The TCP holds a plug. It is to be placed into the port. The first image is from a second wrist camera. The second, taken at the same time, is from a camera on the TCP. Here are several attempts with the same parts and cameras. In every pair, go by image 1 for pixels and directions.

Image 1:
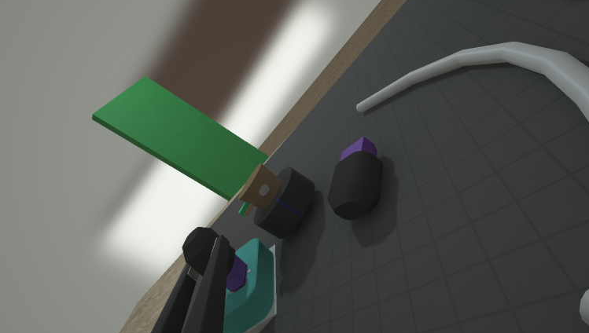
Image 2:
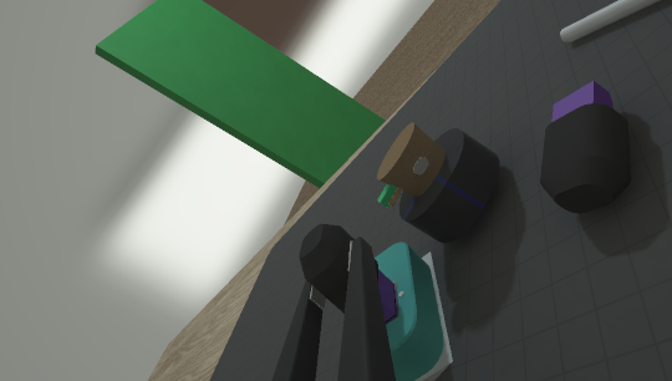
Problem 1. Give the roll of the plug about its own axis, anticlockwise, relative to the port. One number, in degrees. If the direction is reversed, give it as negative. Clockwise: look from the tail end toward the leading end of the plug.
0
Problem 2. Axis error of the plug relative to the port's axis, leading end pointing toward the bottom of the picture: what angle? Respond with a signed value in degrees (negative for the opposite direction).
0
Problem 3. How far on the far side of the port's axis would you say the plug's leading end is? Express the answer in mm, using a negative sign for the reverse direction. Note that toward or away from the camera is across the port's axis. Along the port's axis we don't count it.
0.0
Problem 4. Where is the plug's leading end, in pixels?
[238, 279]
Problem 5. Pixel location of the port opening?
[238, 279]
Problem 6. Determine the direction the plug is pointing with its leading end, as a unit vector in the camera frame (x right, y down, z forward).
[0.66, 0.71, 0.24]

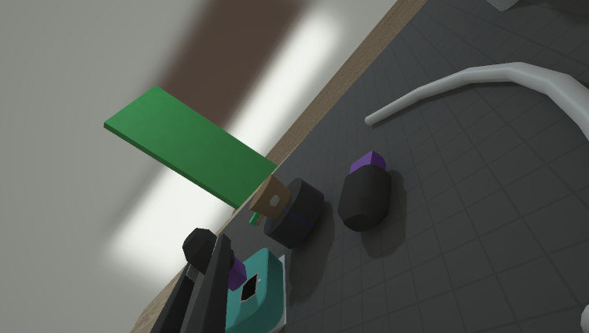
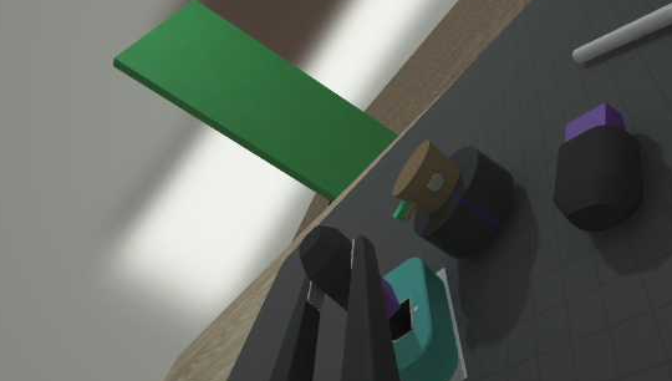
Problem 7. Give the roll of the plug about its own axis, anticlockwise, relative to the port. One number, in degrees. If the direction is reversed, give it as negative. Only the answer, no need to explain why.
16
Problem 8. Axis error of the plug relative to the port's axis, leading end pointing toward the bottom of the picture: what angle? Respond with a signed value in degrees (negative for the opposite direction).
-2
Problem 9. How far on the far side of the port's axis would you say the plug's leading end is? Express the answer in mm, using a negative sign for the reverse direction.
-2.8
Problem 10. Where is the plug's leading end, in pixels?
[239, 279]
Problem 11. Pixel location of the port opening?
[249, 288]
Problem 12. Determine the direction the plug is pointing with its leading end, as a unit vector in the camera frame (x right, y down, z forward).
[0.70, 0.69, 0.18]

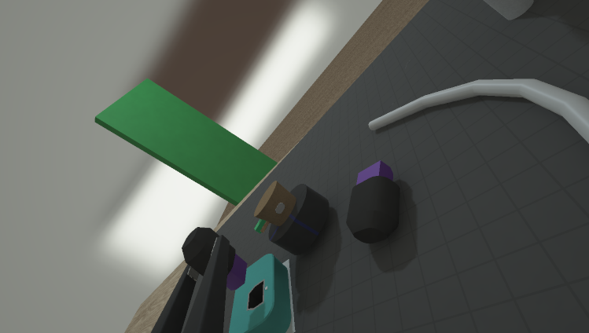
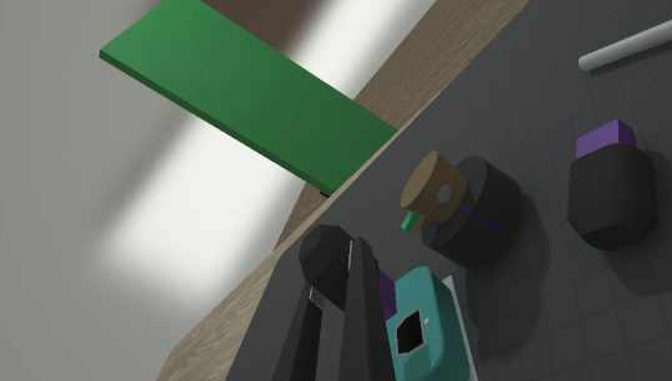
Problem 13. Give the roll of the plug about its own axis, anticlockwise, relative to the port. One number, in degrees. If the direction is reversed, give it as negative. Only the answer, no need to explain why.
0
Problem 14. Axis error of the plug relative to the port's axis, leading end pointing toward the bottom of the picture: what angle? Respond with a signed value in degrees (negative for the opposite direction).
-2
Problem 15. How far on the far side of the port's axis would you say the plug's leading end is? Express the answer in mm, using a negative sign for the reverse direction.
-1.0
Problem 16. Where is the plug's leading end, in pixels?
[239, 278]
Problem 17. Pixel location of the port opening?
[255, 295]
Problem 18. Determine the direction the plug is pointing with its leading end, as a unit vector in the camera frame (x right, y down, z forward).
[0.69, 0.69, 0.23]
